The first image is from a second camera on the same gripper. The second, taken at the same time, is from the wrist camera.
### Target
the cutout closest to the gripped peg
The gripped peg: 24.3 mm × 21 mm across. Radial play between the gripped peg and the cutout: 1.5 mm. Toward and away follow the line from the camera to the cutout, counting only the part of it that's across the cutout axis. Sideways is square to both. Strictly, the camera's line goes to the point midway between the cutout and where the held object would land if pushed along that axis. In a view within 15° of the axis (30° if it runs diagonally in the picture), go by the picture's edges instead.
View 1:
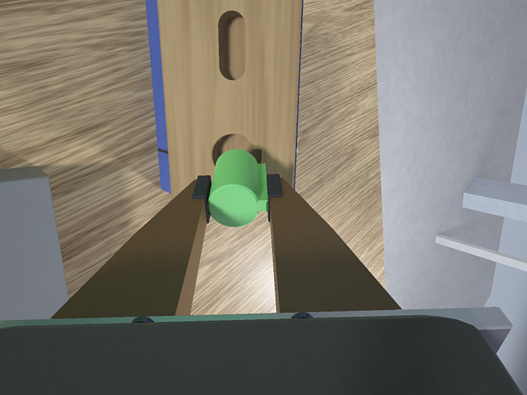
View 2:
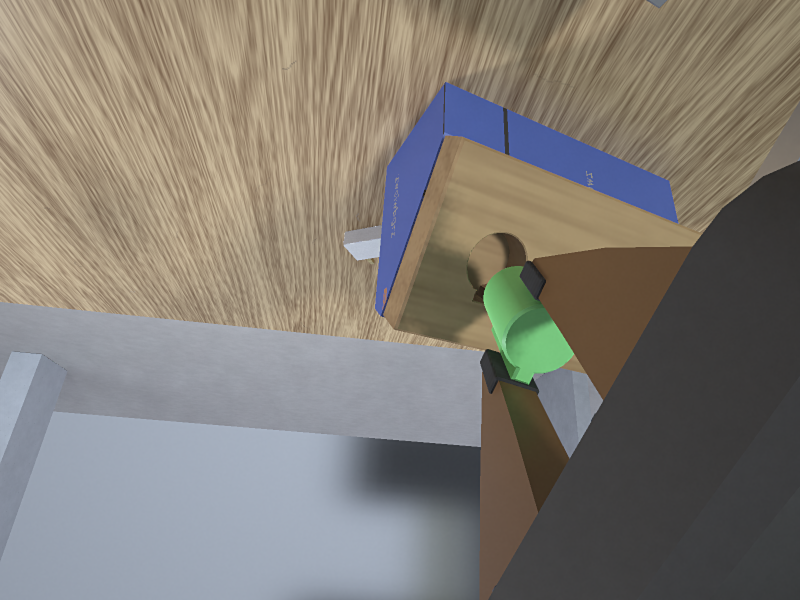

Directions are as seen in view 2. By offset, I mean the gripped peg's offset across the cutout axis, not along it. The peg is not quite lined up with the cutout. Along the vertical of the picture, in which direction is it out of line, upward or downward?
Downward

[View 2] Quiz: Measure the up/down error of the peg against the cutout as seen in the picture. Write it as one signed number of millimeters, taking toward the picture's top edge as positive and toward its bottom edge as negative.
-5.9 mm

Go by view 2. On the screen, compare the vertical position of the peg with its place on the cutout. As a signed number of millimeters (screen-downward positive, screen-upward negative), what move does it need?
-5.9 mm

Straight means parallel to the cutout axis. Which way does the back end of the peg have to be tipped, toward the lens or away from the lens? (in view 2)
Away from the lens

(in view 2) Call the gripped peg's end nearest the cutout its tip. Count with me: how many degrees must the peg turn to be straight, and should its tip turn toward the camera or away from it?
13 degrees, toward the camera.

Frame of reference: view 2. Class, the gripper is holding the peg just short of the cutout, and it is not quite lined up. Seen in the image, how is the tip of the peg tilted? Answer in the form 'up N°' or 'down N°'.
up 10°
